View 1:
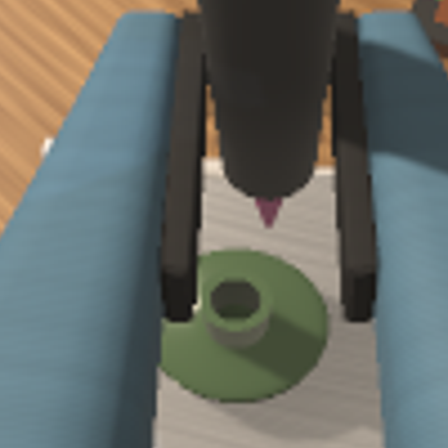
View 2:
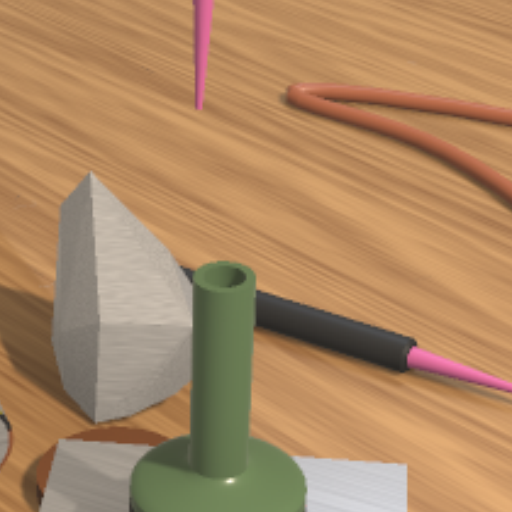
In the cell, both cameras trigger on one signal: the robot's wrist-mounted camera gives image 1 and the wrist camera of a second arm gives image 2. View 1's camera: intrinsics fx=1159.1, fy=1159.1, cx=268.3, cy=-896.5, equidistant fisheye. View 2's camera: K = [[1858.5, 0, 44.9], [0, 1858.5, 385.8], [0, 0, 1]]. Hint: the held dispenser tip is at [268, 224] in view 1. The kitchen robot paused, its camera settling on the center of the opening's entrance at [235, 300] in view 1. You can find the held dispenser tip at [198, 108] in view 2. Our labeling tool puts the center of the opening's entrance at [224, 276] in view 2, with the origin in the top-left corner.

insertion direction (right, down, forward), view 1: [-0.02, 0.91, 0.41]
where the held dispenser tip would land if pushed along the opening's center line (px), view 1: [264, 260]
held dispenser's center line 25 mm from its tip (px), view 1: [268, 190]
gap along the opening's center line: 37 mm
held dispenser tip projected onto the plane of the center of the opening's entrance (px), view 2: [194, 294]
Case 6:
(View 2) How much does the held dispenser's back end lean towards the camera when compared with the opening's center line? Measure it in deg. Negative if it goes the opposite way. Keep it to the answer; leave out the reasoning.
0.3
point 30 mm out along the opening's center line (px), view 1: [234, 278]
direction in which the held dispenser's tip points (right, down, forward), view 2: [0.01, 0.83, 0.55]
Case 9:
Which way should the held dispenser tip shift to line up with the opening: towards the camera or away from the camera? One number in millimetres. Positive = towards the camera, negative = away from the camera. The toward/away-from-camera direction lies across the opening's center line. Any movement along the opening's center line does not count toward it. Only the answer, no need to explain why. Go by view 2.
-7
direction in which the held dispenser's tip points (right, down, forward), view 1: [0.00, 0.91, 0.40]
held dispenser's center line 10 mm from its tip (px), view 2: [201, 53]
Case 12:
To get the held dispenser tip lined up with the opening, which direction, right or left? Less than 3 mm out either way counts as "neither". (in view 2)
right
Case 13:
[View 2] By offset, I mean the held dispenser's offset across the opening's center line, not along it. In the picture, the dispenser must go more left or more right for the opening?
More right
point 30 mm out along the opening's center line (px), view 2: [229, 128]
